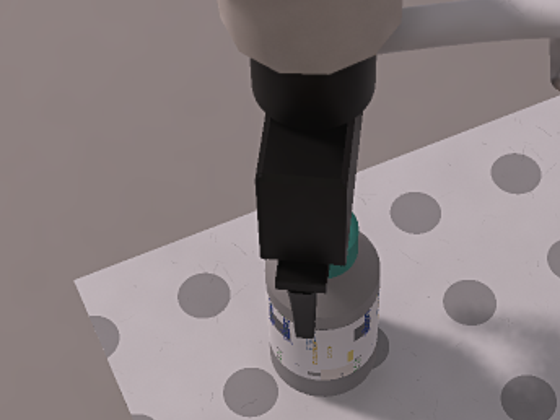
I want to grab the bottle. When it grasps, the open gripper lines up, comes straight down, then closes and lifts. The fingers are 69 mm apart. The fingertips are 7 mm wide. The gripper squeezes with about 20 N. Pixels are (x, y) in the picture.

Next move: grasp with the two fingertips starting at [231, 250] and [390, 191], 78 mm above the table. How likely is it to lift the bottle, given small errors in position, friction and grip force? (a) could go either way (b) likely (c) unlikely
c
